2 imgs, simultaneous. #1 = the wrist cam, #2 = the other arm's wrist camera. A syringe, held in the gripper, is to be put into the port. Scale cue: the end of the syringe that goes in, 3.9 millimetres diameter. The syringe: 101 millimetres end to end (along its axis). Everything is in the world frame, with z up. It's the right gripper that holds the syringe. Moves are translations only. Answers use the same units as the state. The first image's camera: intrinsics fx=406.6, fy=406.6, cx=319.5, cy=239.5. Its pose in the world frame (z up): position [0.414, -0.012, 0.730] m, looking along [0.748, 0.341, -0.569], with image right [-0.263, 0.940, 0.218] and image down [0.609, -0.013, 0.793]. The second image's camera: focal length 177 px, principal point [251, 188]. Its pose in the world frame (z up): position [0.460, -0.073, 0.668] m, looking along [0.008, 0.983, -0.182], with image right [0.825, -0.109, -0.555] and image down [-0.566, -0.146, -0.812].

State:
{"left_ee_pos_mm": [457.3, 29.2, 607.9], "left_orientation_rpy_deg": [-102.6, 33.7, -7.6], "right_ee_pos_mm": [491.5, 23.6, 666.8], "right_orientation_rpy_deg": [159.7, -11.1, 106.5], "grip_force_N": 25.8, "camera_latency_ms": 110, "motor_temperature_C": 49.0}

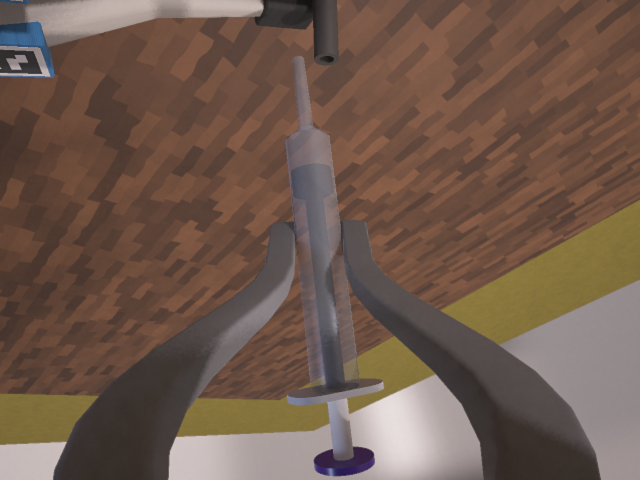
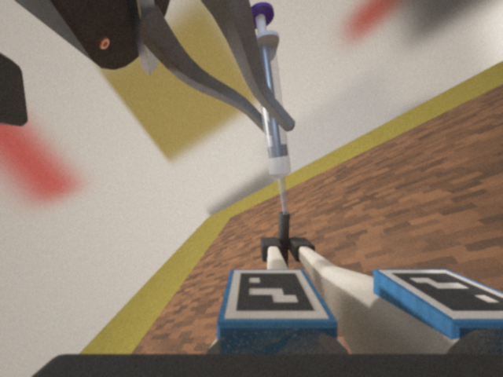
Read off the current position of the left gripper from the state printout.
[457.3, 29.2, 607.9]

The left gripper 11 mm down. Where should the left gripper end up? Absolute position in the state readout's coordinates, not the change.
[457.3, 29.2, 596.9]

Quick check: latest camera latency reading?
110 ms
